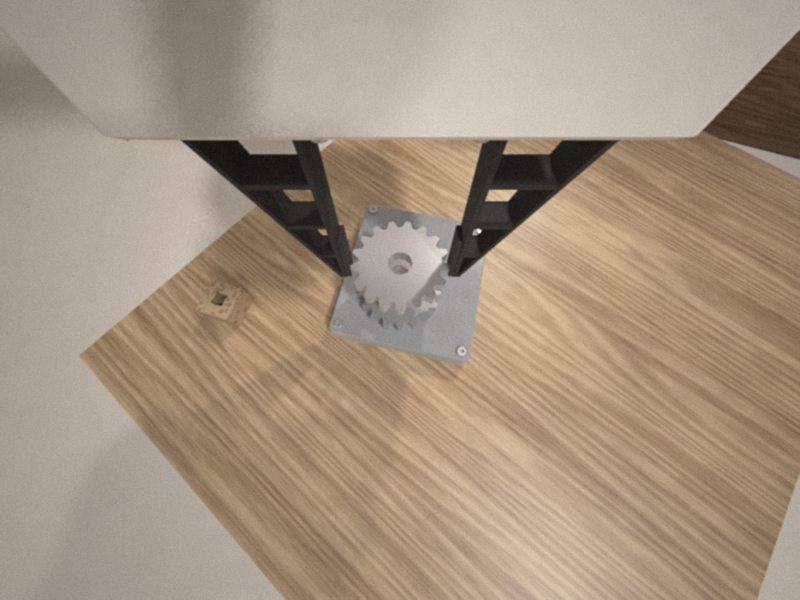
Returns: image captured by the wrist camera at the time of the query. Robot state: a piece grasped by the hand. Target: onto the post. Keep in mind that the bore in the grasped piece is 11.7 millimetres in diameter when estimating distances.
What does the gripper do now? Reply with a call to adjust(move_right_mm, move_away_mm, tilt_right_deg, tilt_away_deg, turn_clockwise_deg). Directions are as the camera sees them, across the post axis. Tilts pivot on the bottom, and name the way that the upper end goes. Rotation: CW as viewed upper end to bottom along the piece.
adjust(0.0, 0.0, 0, 0, 0)
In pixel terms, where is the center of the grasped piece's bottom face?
[399, 269]
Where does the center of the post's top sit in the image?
[399, 272]
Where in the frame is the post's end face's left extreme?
[392, 272]
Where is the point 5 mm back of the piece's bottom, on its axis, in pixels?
[400, 265]
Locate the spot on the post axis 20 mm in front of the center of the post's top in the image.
[400, 253]
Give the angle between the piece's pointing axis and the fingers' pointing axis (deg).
5.0
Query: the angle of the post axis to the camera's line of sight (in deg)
24.9
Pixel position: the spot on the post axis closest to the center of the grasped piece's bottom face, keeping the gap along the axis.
[399, 269]
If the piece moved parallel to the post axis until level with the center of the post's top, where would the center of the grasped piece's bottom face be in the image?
[399, 272]
